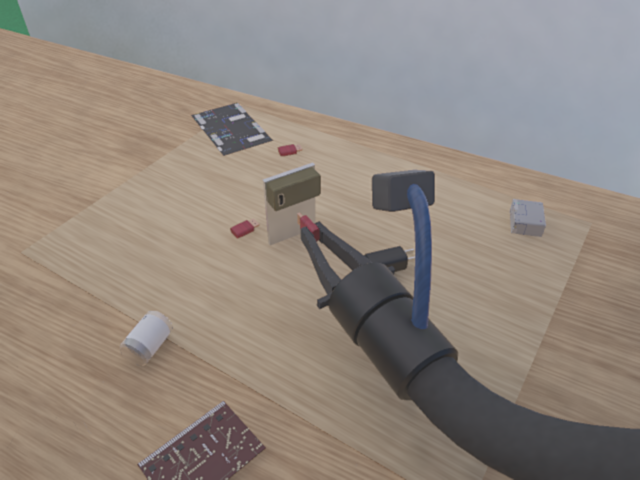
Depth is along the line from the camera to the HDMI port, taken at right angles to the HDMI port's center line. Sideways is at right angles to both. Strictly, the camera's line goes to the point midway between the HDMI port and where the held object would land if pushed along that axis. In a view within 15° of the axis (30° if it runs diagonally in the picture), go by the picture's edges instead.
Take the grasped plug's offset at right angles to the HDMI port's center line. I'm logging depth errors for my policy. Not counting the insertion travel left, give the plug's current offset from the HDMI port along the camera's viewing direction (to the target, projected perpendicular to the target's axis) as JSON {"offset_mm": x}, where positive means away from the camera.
{"offset_mm": -3.6}
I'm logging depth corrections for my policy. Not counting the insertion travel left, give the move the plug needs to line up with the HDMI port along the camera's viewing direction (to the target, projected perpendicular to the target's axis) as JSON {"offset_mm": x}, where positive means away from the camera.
{"offset_mm": 3.6}
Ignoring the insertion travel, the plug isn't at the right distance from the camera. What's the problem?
It's too close to the camera.
